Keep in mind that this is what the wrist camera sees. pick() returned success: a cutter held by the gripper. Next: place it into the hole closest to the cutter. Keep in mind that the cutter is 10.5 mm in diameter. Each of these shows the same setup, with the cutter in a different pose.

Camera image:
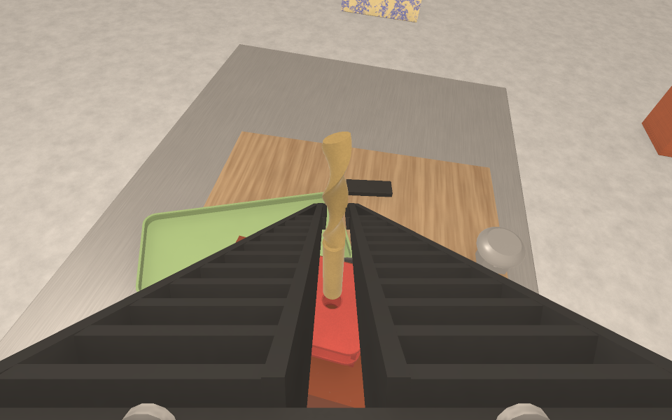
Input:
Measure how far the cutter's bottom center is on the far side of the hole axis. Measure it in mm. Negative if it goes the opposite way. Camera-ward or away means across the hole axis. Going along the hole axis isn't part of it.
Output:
-7.6

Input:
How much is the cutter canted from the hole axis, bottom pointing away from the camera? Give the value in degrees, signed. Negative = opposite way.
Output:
2
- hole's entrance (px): (332, 299)

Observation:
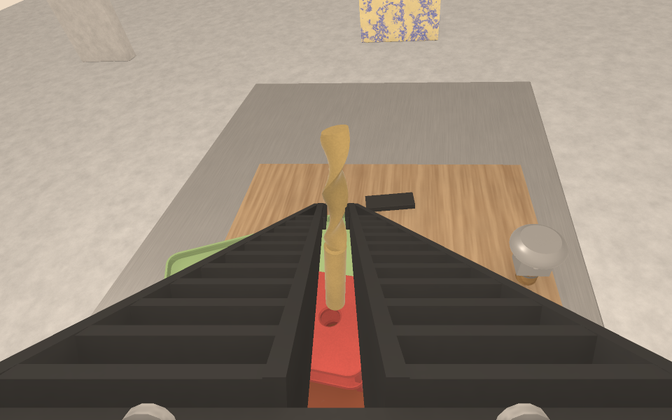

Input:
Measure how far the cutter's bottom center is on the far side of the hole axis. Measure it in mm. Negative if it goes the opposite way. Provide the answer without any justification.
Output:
1.7

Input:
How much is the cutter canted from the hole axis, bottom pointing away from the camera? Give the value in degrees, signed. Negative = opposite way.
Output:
2
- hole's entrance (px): (330, 316)

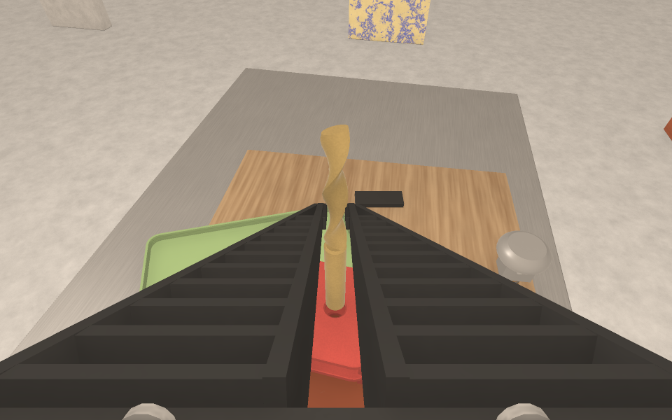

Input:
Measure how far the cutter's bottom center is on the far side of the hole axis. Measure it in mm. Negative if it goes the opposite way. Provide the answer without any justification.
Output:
0.0

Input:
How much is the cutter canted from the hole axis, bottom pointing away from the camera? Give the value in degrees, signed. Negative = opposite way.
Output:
0
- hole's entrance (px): (335, 307)

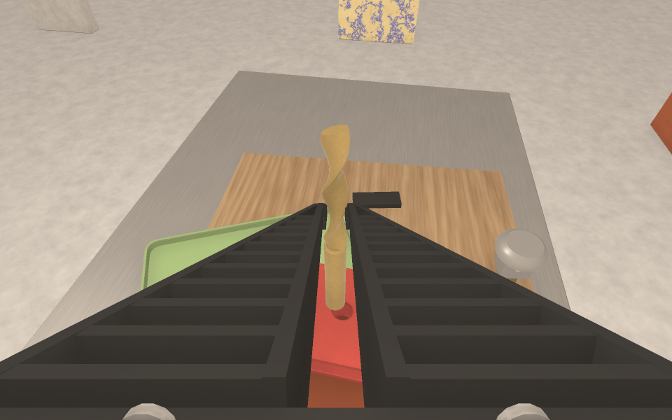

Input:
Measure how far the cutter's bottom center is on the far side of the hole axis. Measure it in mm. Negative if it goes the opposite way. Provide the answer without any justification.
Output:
-0.1

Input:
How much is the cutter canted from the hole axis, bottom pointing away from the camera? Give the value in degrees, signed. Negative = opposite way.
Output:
0
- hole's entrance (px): (342, 309)

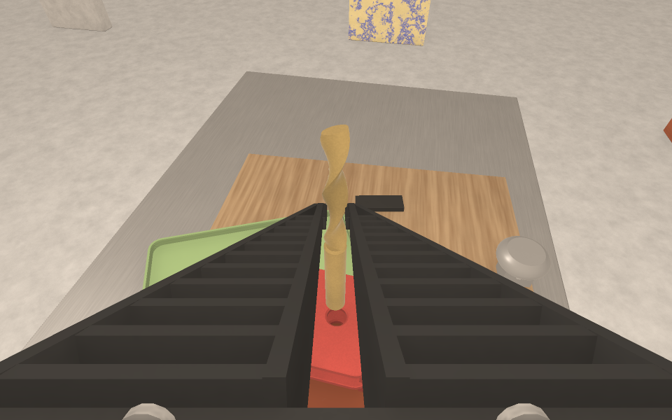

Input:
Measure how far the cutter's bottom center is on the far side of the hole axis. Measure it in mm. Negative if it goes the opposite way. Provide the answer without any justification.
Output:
1.9

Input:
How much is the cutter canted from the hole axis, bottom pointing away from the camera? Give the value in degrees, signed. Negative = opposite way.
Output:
0
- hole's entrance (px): (336, 315)

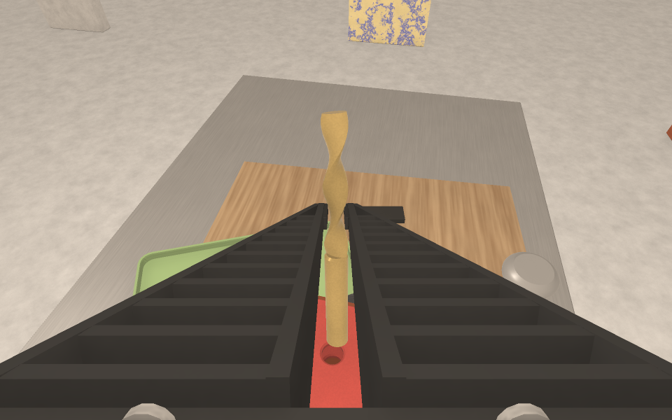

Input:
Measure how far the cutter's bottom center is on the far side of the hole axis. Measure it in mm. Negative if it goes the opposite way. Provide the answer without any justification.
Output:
0.4

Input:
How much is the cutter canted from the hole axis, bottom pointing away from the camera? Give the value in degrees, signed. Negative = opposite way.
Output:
-20
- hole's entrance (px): (332, 352)

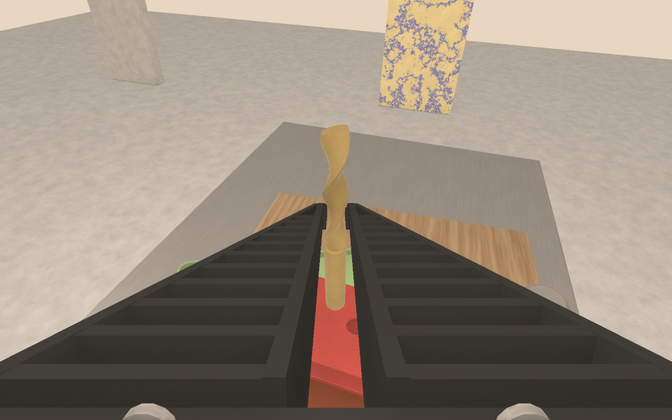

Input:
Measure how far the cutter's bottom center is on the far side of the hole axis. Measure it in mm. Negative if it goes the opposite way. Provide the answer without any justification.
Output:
-4.1

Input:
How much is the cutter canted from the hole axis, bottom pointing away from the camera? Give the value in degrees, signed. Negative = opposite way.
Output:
9
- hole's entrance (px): (356, 325)

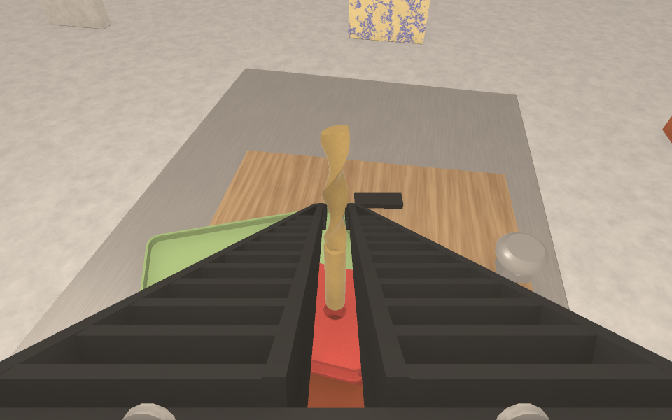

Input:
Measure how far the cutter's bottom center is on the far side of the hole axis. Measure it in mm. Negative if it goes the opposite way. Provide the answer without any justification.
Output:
-0.2

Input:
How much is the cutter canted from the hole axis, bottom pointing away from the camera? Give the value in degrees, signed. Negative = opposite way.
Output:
0
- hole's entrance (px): (335, 309)
